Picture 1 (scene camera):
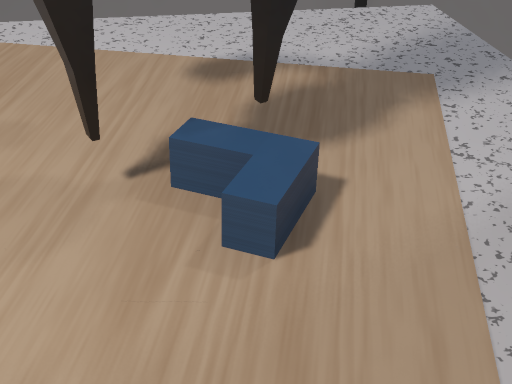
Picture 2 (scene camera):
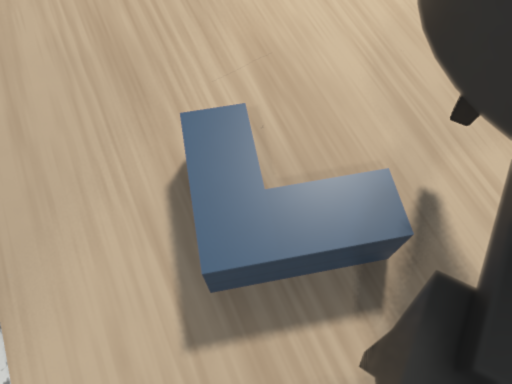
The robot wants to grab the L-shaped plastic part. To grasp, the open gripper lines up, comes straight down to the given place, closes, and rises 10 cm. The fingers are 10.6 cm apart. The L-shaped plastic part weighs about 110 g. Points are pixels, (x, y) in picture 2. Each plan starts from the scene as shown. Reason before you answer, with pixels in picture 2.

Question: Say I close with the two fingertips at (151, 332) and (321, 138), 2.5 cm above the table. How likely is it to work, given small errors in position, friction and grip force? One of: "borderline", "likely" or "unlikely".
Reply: Way in: clear.
The fingers overlap it by 0.8 cm from their tips.
Width at the pads: 4.8 cm
Once gripped, the pads press on it about 20° from head-on.
Weight: about 110 g
Center of mass: (269, 208), 1.6 cm horizontally from the middle of where it's gripped
The pads can hold that.
Answer: likely

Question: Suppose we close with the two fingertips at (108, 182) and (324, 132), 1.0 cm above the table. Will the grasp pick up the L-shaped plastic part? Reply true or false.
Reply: Way in: clear.
The fingers overlap it by 2.3 cm from their tips.
Width at the pads: 2.9 cm
Once gripped, the pads press on it head-on.
Weight: about 110 g
Center of mass: (269, 208), 3.7 cm horizontally from the middle of where it's gripped
The pads can hold that.
Answer: true

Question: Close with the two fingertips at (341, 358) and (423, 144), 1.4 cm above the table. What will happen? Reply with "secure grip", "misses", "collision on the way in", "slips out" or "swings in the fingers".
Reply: Way in: clear.
The fingers overlap it by 1.9 cm from their tips.
They meet a corner or a slope.
That's too steep for friction to hold.
Answer: slips out

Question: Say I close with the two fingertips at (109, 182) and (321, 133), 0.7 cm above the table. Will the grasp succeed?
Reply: Way in: clear.
The fingers overlap it by 2.6 cm from their tips.
Width at the pads: 2.9 cm
Once gripped, the pads press on it head-on.
Weight: about 110 g
Center of mass: (269, 208), 3.9 cm horizontally from the middle of where it's gripped
The pads can hold that.
Answer: Yes
